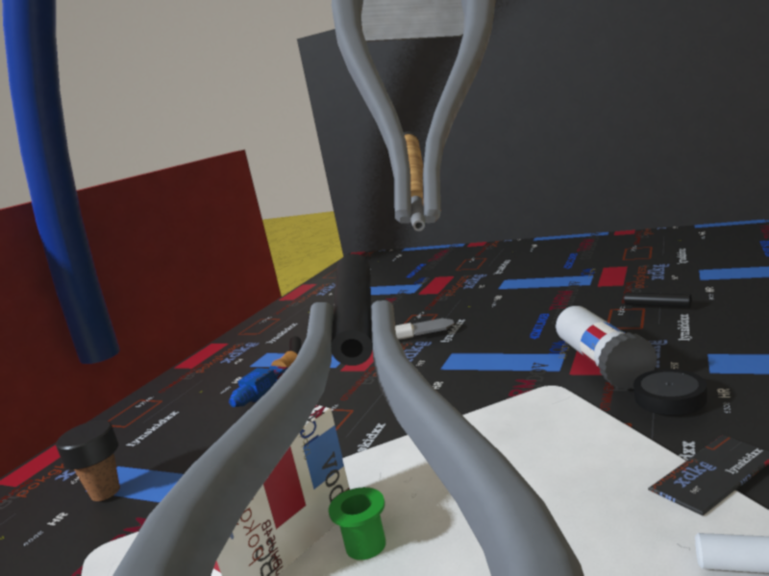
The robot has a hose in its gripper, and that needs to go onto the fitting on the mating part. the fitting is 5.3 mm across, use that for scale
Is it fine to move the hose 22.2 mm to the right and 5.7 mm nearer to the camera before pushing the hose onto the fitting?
No. Swing the hose's back end 2° to the left, pivoting on its leading end. Then make that move, and push it straight on.

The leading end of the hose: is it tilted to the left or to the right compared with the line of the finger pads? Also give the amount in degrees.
0°
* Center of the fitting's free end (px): (418, 225)
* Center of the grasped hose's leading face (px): (353, 268)
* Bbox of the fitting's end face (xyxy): [413, 220, 424, 230]
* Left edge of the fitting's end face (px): (413, 225)
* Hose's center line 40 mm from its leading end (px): (352, 330)
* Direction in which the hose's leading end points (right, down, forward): [-0.03, -0.46, 0.89]
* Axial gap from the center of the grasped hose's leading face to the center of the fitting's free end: 25.0 mm
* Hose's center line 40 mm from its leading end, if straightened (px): (345, 329)
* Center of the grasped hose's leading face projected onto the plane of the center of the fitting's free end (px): (357, 240)
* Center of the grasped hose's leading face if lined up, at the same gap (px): (422, 252)
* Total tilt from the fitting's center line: 3°
